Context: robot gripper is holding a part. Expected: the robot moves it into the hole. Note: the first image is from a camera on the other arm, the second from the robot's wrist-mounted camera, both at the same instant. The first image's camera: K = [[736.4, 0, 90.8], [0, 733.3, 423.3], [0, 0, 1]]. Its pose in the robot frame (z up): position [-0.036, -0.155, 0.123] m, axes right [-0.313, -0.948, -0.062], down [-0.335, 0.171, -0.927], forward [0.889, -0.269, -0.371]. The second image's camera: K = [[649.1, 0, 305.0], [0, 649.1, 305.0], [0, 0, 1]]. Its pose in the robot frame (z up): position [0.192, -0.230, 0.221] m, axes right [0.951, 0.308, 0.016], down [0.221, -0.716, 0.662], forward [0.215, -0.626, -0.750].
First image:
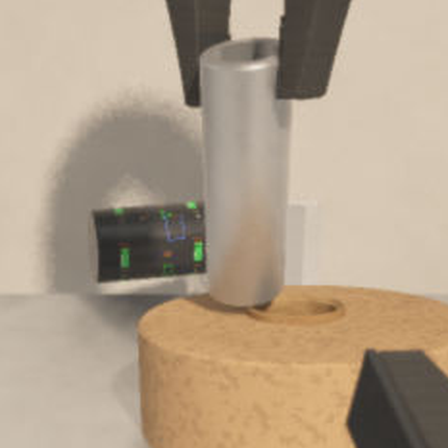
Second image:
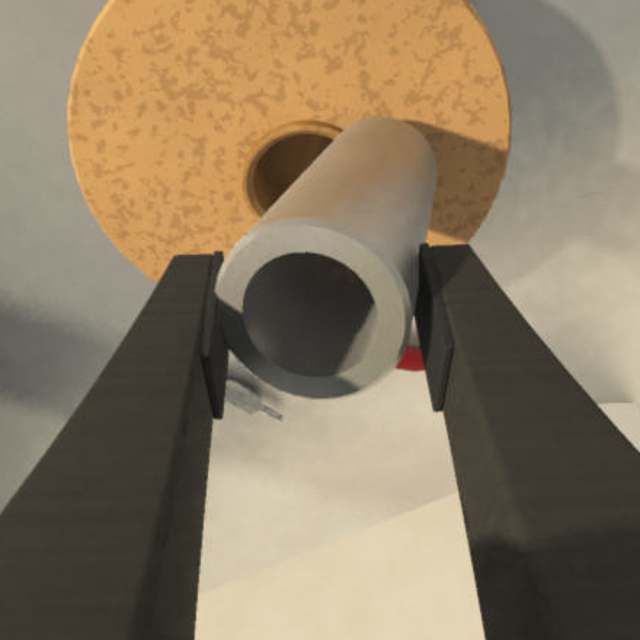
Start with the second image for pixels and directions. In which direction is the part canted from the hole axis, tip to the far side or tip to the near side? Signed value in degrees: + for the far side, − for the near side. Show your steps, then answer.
Tip at (379, 174)
50 mm back along its center line: (352, 229)
If it were straight, that would be at (402, 286)
The difference has a component of 53.1 px to the near side
At about 3.55 px/mm, that's 53.1 / 3.55 = 15.0 mm
Its rear end leans asin(15.0 / 50) = 17° that way, so its tip points to the far side
Final answer: +17
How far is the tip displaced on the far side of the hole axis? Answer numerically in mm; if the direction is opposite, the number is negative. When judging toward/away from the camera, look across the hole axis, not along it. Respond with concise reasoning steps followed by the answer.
The second image: tip at (379, 174), hole at (307, 186)
The first image: tip at (245, 285), hole at (295, 305)
Let g be the gap along the axis, d the offset away from the second image's camera, and s the offset to the right in the second image
s ≈ 21.5 mm
In the second image it looks -2.8 mm out along the axis: 0.52 g + 0.85 d - 0.09 s = -2.8
In the first image it looks 8.5 mm out along the axis: 0.97 g + 0.19 d + 0.12 s = 8.5
Solving: g = 7.2 mm, d = -5.4 mm
Final answer: -5.4
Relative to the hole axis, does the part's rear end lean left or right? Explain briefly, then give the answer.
Tip at (379, 174)
50 mm back along its center line: (352, 229)
If it were straight, that would be at (402, 286)
The difference has a component of 44.4 px left
At about 4.51 px/mm, that's 44.4 / 4.51 = 9.8 mm
Its rear end leans asin(9.8 / 50) = 11° that way, so its tip points right
Final answer: left
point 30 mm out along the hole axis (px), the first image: (298, 231)
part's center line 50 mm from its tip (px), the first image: (245, 173)
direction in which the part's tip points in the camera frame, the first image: [0.14, 0.73, 0.67]
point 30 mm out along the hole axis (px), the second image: (309, 245)
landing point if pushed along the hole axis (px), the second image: (377, 161)
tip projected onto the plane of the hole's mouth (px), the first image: (245, 301)
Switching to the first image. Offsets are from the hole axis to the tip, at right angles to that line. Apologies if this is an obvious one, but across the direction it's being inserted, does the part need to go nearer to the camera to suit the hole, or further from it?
nearer
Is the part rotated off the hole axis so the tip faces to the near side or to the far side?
far side
